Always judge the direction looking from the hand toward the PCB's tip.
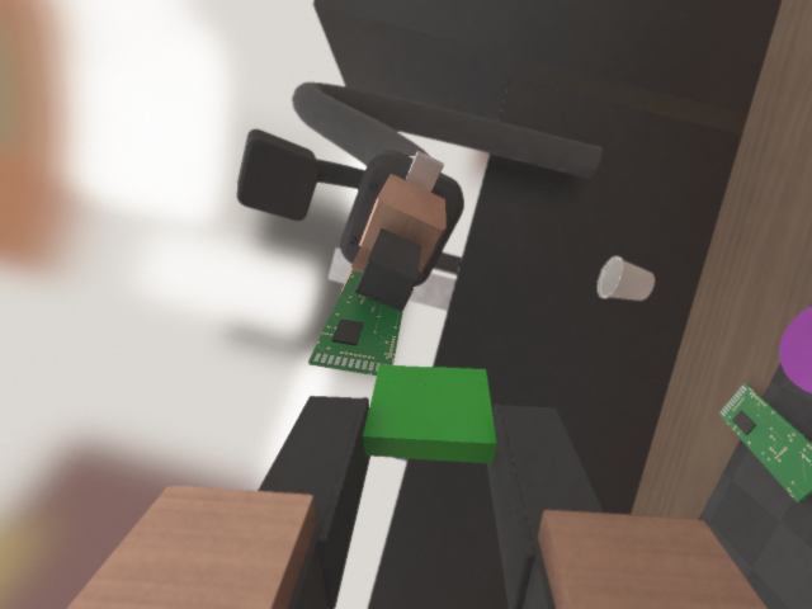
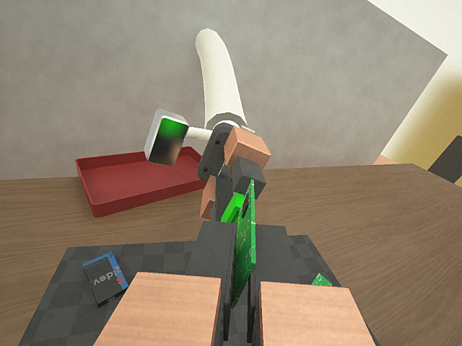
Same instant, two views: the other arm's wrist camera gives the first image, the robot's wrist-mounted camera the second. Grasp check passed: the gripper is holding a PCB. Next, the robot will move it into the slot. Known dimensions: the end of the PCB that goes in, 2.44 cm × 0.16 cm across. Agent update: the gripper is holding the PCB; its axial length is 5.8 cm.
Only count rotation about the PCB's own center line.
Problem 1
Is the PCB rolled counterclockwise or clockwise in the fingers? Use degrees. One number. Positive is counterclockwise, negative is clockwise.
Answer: -15

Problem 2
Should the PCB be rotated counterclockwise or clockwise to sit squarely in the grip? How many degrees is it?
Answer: counterclockwise, 15°
